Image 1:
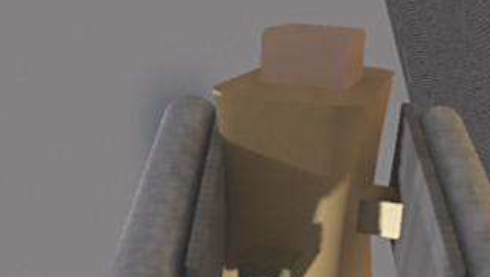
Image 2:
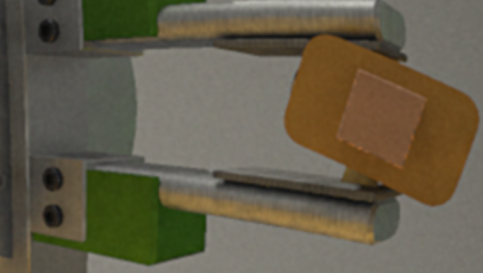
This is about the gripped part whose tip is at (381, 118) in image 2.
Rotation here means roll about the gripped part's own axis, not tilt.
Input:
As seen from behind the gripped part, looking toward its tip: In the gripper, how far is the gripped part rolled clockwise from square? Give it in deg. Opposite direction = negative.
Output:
-18
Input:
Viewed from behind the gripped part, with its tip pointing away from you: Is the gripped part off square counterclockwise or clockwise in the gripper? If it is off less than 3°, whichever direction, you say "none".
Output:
Counterclockwise
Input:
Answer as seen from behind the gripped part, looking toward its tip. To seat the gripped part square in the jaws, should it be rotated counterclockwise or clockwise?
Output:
Clockwise
